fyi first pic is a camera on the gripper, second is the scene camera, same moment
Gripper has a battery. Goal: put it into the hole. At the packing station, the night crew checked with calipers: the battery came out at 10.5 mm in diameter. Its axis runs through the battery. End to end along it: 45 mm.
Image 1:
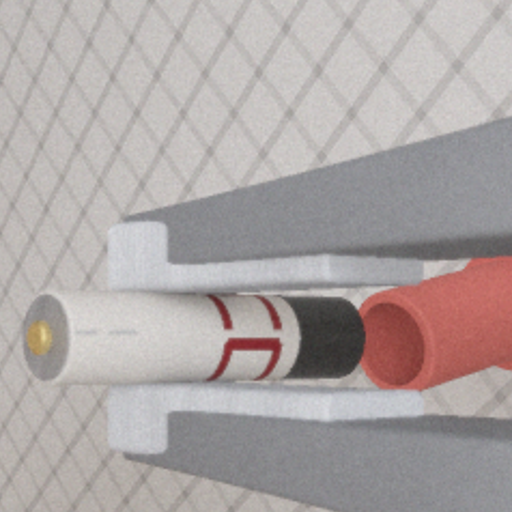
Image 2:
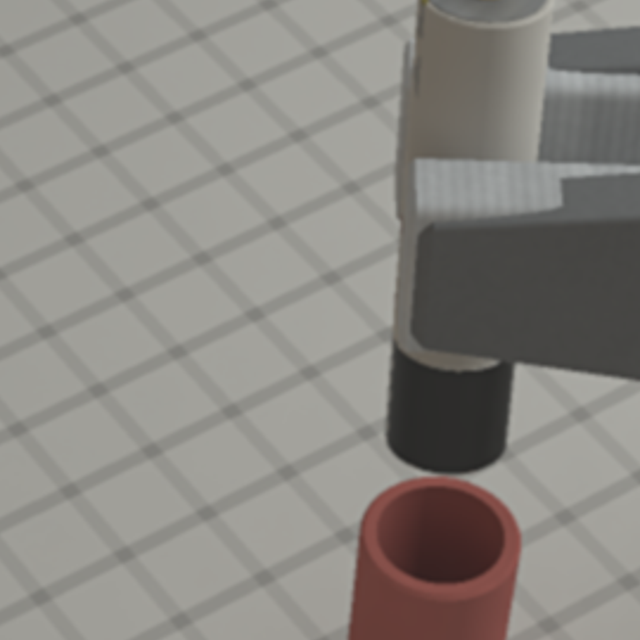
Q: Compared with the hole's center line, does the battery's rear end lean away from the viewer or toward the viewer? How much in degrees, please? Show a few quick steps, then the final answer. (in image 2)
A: If it were straight, the battery would be seen about 42° from end-on
It's seen about 53° from end-on
Its rear end leans 53 - 42 = 11° away from the viewer, so its tip points toward the viewer
So: away, 11°
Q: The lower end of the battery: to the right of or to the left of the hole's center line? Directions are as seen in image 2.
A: left
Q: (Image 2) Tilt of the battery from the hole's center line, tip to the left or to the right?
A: right
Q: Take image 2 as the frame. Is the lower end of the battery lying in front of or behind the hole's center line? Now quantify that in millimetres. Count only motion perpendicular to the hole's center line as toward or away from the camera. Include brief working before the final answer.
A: Image 2: tip at x=445, y=441, hole at x=440, y=534
Image 1: tip at x=337, y=337, hole at x=391, y=344
Let g be the gap along the axis, d the offset away from image 2's camera, and s the offset to the right in image 2
s ≈ -0.7 mm
In image 2 it looks 8.0 mm out along the axis: 0.64 g + 0.77 d = 8.0
In image 1 it looks 6.1 mm out along the axis: 0.69 g - 0.24 d - 0.68 s = 6.1
Solving: g = 9.1 mm, d = 2.8 mm
So: behind, 2.8 mm
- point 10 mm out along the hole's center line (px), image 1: x=338, y=360
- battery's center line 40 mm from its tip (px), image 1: x=75, y=337
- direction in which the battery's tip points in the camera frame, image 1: [0.82, 0.00, 0.57]
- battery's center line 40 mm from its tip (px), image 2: x=482, y=35
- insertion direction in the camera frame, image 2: [0.02, 0.65, 0.76]
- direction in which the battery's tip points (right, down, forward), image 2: [0.02, 0.79, 0.61]
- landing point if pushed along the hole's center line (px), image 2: x=436, y=510
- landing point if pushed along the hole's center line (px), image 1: x=386, y=323
